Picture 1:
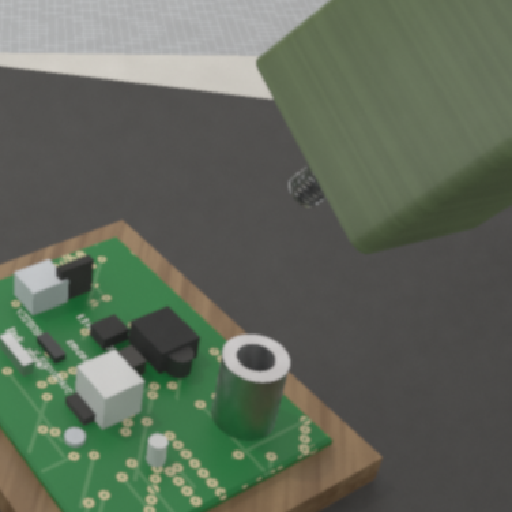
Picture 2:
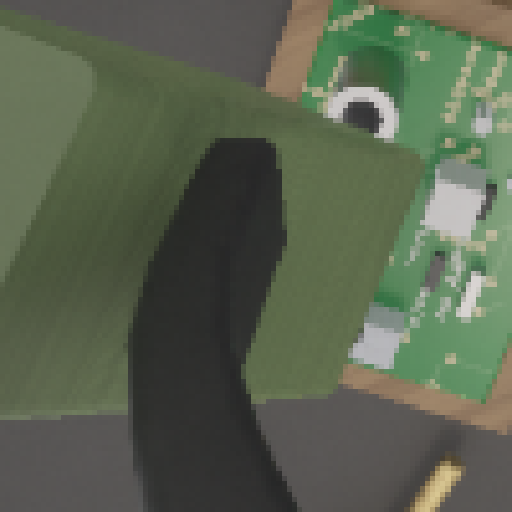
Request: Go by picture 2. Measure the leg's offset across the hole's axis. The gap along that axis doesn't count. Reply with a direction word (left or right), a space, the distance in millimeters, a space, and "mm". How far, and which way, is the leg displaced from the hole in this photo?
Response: left 3.9 mm

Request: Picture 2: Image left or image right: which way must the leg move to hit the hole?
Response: Image right

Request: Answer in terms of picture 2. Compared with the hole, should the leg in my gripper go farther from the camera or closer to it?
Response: It should go closer to the camera.

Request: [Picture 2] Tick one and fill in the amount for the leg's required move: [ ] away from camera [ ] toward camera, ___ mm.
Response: Toward camera, 1.3 mm

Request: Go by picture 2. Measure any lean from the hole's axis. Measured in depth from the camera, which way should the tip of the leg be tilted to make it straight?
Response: Toward the camera

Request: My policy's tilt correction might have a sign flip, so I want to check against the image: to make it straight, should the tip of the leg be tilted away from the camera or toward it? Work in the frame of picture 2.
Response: The tip should be tilted toward the camera.

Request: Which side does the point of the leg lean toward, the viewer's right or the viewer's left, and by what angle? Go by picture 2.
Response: The viewer's right, 14°

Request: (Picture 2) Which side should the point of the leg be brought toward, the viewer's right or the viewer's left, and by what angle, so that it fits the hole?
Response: The viewer's left, 14°

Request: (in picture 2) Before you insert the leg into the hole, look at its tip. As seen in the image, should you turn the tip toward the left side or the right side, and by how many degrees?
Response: The left side, 14 degrees
